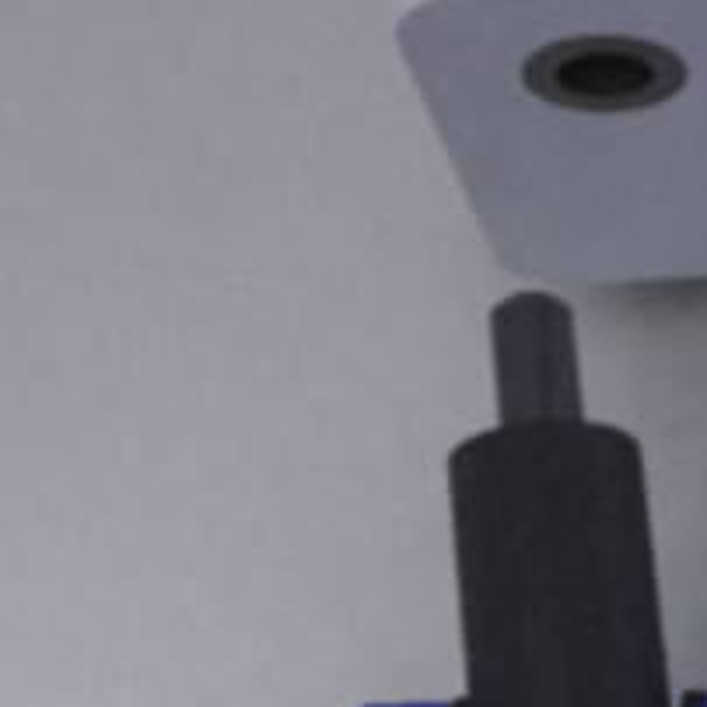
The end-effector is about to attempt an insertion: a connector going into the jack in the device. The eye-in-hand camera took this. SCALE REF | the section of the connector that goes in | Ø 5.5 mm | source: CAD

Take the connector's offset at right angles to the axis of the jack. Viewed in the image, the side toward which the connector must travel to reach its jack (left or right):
Right
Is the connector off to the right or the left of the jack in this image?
The left
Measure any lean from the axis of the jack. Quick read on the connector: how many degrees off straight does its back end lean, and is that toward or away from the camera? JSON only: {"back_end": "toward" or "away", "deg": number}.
{"back_end": "toward", "deg": 7}
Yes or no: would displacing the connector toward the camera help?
Yes
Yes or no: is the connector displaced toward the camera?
No
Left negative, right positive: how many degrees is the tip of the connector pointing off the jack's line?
-2°
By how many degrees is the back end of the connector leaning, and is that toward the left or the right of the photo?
2°, toward the right.
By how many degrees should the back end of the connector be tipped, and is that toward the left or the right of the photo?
2°, toward the left.
